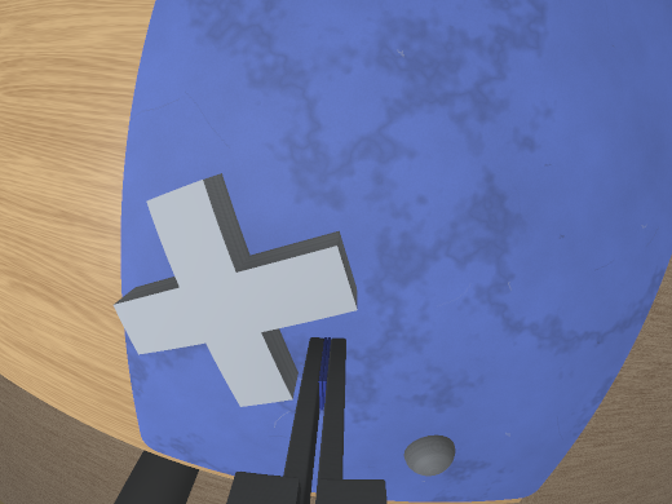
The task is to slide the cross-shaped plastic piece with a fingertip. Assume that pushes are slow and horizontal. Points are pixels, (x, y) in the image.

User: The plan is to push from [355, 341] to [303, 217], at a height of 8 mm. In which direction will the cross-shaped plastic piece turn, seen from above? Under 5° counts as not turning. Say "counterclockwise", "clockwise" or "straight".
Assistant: counterclockwise
